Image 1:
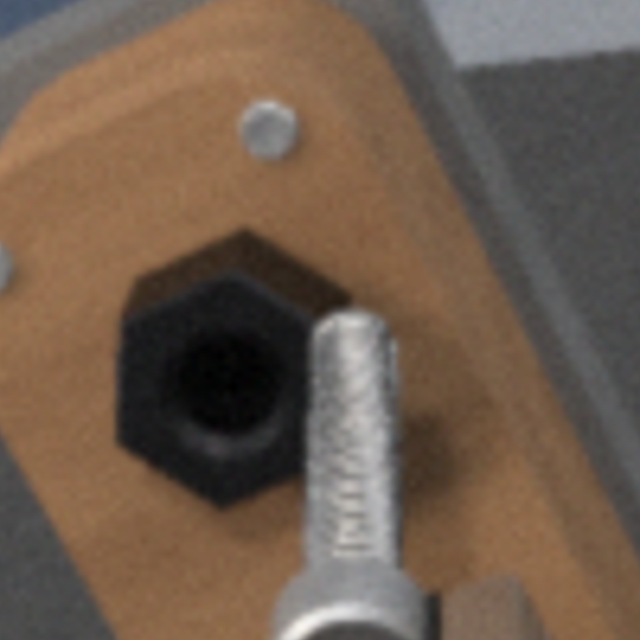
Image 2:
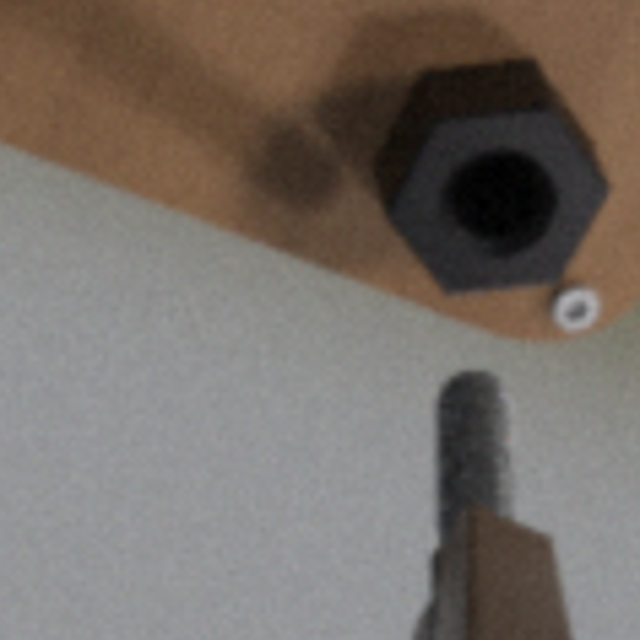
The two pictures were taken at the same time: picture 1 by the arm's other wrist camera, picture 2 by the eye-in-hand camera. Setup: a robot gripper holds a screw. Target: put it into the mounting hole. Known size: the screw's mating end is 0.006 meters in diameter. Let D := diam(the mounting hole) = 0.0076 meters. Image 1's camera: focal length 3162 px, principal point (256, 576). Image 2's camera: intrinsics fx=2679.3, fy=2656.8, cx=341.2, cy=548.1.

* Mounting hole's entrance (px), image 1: (227, 393)
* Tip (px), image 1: (354, 348)
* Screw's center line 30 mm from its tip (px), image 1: (353, 565)
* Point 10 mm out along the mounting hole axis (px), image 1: (213, 442)
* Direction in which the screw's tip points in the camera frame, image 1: [0.03, -0.49, 0.87]
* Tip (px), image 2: (473, 401)
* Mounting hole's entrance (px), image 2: (498, 204)
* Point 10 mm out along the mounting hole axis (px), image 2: (514, 257)
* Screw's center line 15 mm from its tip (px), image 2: (476, 488)
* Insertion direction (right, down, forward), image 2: [-0.08, -0.53, 0.84]
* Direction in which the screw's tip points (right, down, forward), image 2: [0.03, -0.49, 0.87]
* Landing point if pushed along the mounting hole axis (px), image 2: (457, 335)
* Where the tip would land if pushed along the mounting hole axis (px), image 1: (363, 295)
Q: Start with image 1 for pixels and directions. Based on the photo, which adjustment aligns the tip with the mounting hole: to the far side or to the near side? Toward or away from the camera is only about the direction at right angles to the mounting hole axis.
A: Far side
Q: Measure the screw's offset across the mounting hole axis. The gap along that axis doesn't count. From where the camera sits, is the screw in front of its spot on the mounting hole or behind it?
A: in front
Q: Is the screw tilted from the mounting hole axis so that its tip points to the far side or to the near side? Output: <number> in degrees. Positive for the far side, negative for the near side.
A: -5.3
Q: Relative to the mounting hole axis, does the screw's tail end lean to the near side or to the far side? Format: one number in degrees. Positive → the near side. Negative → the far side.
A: -5.3
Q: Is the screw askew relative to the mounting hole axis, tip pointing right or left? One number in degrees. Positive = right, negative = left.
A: -4.4
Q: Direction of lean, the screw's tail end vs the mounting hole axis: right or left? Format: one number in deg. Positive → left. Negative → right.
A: -4.4
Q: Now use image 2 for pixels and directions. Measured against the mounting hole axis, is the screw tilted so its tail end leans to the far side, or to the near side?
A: Near side
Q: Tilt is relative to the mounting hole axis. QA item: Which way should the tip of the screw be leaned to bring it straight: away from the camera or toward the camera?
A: The tip should be leaned 4.5° toward the camera.
